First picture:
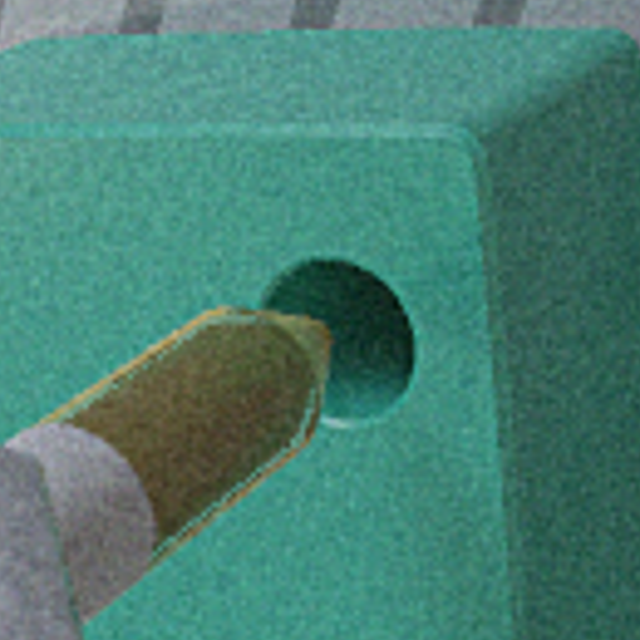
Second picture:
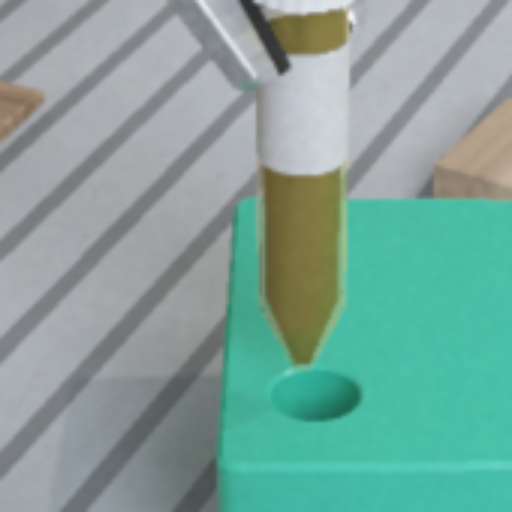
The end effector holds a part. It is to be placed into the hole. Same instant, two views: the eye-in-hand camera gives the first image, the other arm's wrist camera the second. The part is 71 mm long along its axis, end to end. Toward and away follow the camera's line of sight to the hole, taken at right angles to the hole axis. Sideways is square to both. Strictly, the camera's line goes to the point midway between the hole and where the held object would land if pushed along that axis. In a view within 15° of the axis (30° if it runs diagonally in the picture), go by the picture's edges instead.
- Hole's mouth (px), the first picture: (336, 343)
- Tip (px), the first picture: (313, 338)
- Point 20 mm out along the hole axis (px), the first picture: (217, 427)
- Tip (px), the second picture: (302, 364)
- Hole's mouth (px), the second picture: (315, 392)
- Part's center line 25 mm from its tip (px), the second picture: (302, 217)
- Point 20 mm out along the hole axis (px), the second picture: (314, 281)
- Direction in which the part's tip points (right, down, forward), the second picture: [-0.07, 0.80, 0.60]
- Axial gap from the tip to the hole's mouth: 7.2 mm
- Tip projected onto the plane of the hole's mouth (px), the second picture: (302, 404)
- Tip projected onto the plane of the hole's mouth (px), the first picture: (353, 310)

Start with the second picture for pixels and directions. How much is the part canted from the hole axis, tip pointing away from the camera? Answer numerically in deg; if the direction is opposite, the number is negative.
-1

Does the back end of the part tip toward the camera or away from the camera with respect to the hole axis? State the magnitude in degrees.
1 deg away

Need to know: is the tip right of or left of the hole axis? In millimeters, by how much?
1.9 mm left

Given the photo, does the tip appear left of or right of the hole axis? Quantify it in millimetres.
1.9 mm left

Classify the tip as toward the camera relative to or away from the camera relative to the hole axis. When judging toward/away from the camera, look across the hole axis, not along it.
Toward

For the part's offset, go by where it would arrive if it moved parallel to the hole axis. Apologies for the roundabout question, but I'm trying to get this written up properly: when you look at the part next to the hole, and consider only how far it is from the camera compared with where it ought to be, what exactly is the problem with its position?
It's too close to the camera
